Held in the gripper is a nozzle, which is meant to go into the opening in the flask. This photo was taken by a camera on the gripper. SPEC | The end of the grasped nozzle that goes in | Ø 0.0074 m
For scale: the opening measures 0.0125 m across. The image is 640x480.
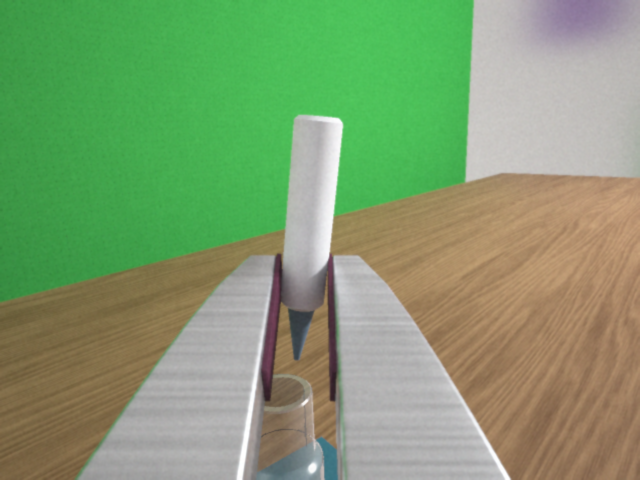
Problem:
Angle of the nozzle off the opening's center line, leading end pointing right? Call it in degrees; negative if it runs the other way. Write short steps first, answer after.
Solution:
Leading end at (296,359)
50 mm back along its center line: (314,167)
If it were straight, that would be at (285,167)
The difference has a component of 28.1 px right
At about 4.26 px/mm, that's 28.1 / 4.26 = 6.6 mm
Its top leans asin(6.6 / 50) = 8° that way, so its leading end points left
Final answer: -8
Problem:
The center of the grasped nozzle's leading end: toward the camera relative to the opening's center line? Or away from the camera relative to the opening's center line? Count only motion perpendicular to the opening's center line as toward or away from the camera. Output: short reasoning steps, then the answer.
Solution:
Leading end at (296,359), opening at (278,391)
Gap along the axis ≈ 3.8 mm
Pushed straight in, it lands at (297,372)
Its miss has a component of 17.4 px away from the camera
Scale that way ≈ 2.19 px/mm
Offset = 17.4 / 2.19 = 7.9 mm
Final answer: Away
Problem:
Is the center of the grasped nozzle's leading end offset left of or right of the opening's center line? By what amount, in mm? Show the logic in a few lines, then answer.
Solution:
Leading end at (296,359), opening at (278,391)
Gap along the axis ≈ 3.8 mm
Pushed straight in, it lands at (297,372)
Its miss has a component of 19.6 px right
Scale that way ≈ 3.93 px/mm
Offset = 19.6 / 3.93 = 5.0 mm
Final answer: Right, 5.0 mm
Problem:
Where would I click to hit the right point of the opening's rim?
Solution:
(304,389)
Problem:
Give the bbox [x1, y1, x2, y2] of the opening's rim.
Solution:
[253, 377, 304, 407]
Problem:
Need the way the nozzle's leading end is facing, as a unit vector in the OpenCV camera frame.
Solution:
[-0.10, 0.97, 0.24]
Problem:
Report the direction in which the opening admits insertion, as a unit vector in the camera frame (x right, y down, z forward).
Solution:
[0.04, 0.97, 0.25]
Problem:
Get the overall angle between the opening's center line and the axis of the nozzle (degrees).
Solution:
8°
